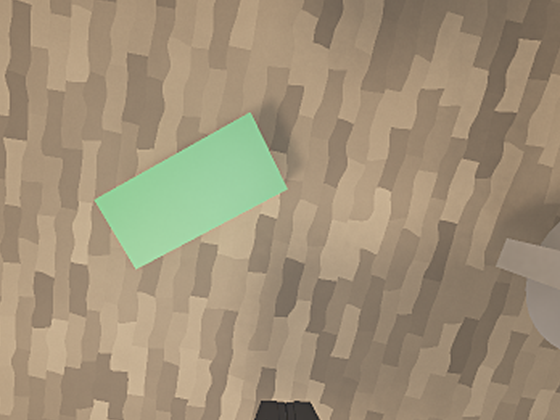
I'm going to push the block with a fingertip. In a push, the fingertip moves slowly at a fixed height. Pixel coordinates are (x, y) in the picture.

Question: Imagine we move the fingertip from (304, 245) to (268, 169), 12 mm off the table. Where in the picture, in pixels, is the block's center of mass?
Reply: (196, 193)

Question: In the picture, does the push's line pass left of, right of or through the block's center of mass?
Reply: Right of it

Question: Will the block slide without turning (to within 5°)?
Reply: No
